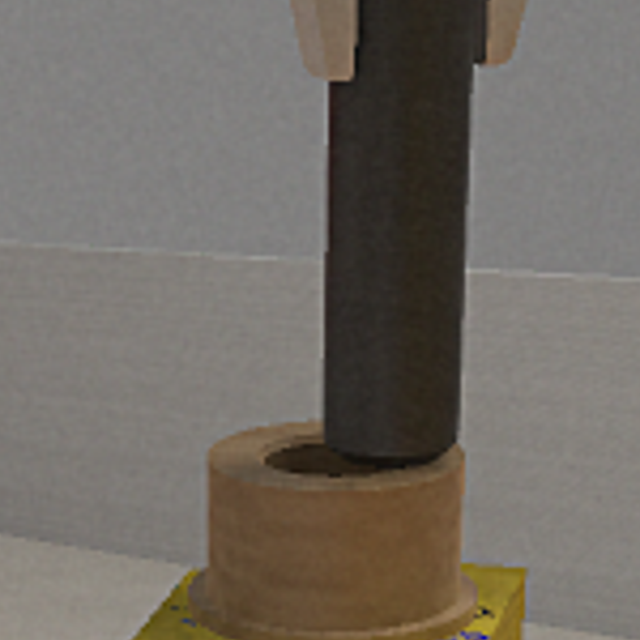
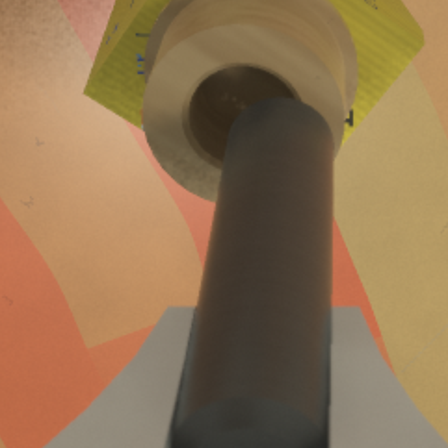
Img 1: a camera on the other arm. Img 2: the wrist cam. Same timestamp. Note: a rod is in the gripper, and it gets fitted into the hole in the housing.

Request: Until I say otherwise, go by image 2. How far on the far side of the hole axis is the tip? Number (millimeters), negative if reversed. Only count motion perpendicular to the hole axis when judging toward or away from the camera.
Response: +2
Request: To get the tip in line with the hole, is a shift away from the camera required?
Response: no
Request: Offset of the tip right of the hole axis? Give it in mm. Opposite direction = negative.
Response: +6
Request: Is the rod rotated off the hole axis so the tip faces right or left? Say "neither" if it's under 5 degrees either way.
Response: neither
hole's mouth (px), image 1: (334, 454)
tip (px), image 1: (389, 454)
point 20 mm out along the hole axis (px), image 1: (338, 279)
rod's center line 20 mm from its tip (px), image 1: (394, 278)
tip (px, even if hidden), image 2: (281, 139)
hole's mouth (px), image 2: (243, 119)
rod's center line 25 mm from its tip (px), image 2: (272, 230)
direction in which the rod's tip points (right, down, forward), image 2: [0.00, -0.50, 0.87]
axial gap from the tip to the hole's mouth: 0 mm
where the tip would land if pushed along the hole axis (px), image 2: (281, 139)
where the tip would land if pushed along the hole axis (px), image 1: (389, 456)
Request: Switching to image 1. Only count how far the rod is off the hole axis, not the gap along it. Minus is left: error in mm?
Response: 6 mm
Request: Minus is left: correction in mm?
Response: -6 mm
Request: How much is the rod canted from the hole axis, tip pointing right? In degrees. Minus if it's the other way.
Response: 0
